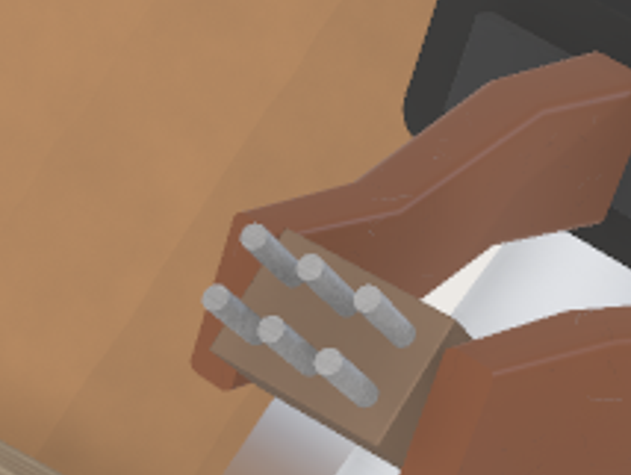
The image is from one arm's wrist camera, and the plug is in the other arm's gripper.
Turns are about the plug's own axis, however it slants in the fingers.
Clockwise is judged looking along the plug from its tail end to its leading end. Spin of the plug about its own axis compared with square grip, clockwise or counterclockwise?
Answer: Clockwise
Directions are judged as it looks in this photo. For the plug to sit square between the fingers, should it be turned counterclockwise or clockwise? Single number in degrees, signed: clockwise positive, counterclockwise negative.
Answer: +3
